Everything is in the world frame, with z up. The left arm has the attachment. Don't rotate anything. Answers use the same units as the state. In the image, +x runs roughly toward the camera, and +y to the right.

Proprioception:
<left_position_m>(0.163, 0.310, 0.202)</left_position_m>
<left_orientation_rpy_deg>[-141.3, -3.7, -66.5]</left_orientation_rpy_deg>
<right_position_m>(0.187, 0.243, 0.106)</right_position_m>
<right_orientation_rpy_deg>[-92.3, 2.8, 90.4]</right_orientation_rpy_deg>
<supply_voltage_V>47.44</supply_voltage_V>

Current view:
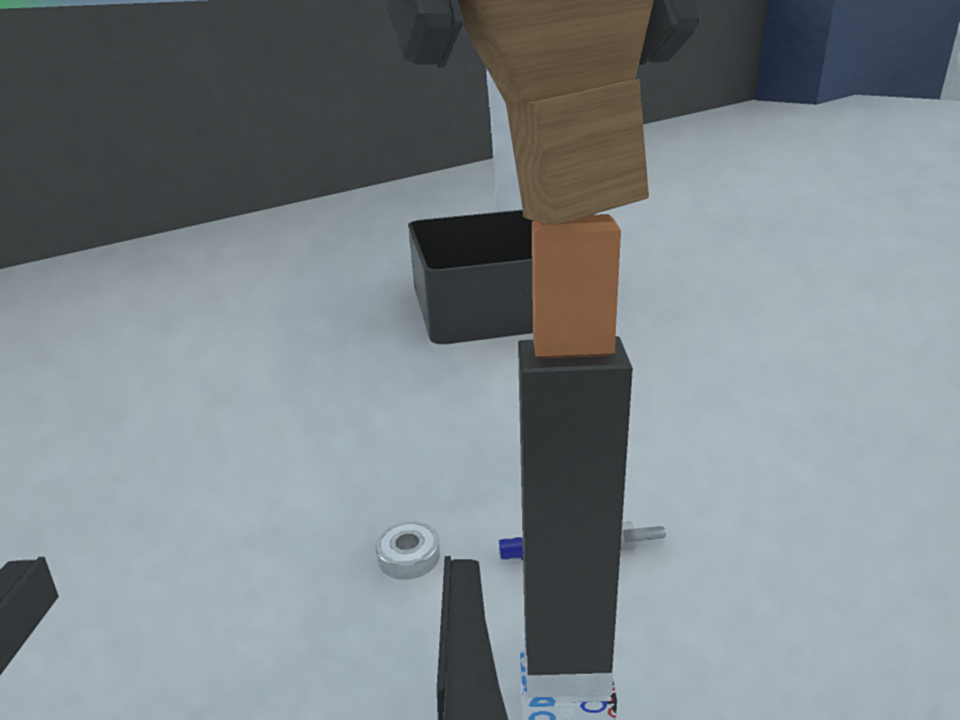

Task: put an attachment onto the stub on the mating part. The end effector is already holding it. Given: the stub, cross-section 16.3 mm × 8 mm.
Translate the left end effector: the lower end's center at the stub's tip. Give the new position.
(0.164, 0.308, 0.200)
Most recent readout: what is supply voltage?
47.44 V
